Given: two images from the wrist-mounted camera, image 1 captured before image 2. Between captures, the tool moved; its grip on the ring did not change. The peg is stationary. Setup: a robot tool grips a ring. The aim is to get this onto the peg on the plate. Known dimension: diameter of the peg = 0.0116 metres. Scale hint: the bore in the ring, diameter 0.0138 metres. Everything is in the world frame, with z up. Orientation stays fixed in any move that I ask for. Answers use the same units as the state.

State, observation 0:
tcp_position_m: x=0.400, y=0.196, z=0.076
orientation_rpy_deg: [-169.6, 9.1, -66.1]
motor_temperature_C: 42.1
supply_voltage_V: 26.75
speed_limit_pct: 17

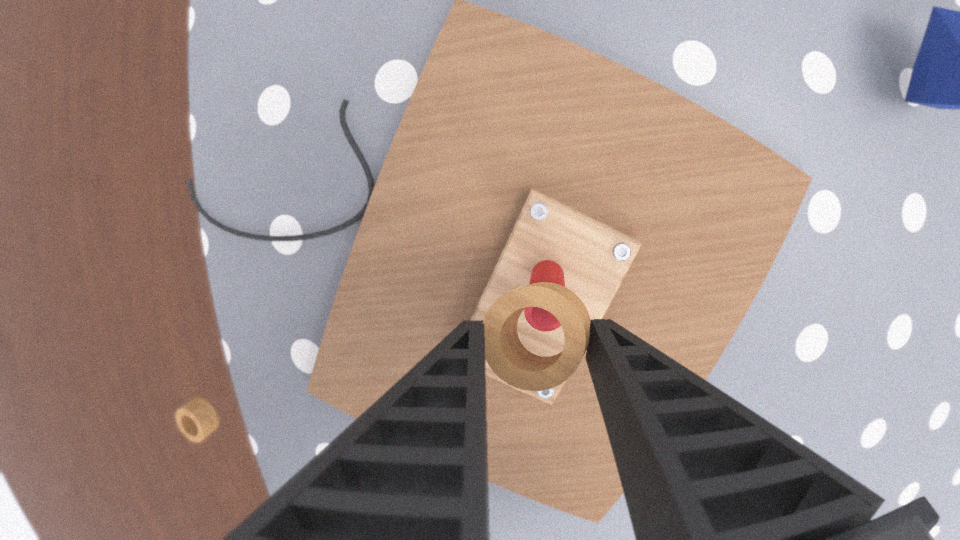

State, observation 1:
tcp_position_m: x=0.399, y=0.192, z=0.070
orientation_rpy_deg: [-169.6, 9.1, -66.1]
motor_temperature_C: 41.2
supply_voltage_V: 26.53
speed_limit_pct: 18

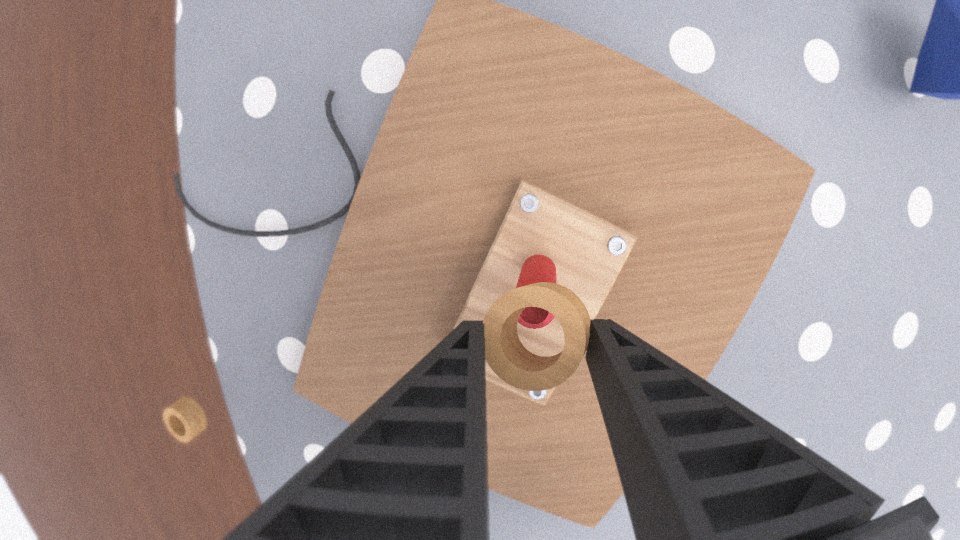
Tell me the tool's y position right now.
0.192

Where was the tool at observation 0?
x=0.400, y=0.196, z=0.076
